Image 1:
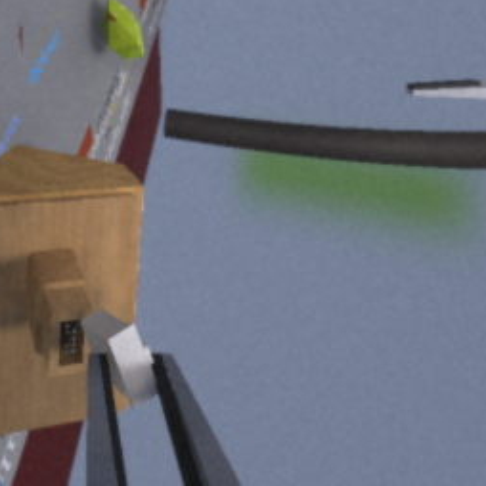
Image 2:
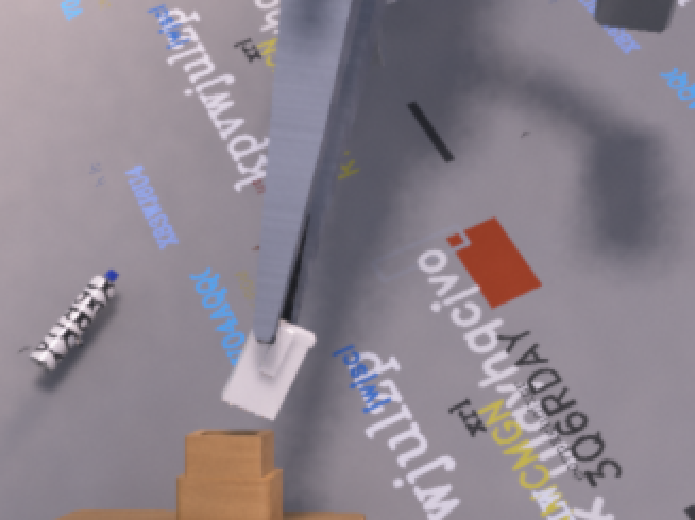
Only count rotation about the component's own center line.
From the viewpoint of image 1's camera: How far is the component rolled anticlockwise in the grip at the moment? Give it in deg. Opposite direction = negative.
23.0
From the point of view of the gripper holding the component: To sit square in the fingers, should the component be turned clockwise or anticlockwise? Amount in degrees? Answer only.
23.0° clockwise
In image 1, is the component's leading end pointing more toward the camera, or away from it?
Away
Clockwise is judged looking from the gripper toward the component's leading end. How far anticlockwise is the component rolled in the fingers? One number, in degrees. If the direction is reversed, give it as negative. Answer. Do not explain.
23.0
